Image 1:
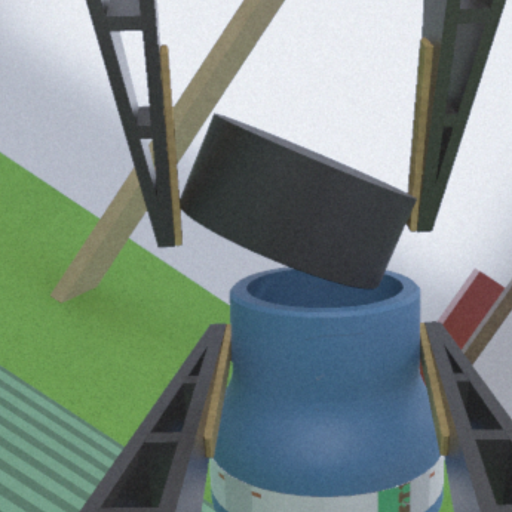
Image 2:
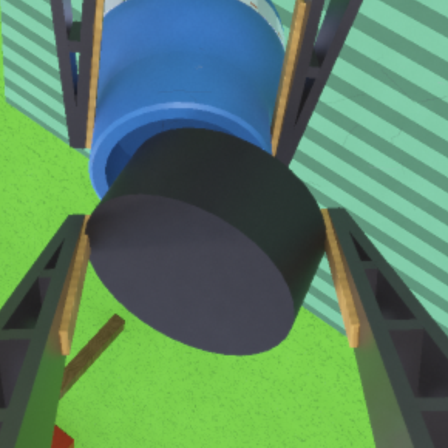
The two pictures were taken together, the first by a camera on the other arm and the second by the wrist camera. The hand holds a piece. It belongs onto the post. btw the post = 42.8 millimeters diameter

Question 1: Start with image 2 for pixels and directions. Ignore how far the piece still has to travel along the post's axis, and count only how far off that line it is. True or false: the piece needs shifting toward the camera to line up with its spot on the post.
True

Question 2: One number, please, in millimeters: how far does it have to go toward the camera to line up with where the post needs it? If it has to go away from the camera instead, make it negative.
+1 mm

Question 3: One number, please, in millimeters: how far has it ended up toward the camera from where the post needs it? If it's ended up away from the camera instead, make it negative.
-1 mm

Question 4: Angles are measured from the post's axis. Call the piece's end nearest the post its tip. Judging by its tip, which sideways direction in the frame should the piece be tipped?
Left

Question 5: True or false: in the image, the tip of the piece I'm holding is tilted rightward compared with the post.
True

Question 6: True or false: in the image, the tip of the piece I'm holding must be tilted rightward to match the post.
False

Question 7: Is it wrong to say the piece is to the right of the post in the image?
No
